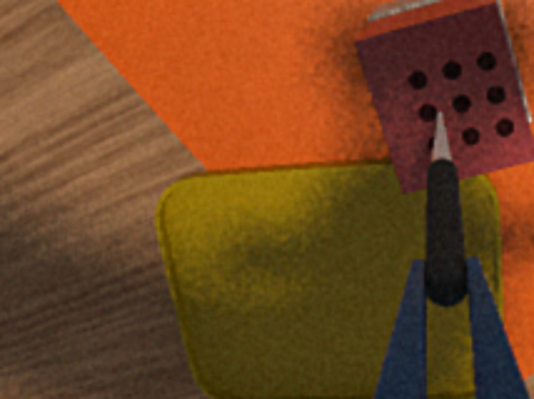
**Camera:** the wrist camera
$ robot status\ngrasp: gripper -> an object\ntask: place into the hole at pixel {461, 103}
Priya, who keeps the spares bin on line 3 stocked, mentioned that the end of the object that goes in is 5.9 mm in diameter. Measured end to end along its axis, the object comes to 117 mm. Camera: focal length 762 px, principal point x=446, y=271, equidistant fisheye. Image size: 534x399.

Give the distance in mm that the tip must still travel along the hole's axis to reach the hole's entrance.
Hard to tell when looking along the axis: about 11 to 38 mm. A look from the side would settle it.
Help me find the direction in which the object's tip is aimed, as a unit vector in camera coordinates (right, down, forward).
[-0.02, -0.46, 0.89]
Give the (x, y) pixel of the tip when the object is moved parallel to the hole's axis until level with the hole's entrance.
x=441, y=100
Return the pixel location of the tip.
x=440, y=113
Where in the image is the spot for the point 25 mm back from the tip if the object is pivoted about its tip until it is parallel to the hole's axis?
x=437, y=135
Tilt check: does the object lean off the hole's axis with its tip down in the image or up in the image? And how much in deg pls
1 degree up
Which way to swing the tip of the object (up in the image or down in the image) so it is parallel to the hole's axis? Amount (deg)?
1 degree down
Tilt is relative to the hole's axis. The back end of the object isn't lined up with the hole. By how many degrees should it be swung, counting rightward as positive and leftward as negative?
-2°
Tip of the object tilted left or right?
Left
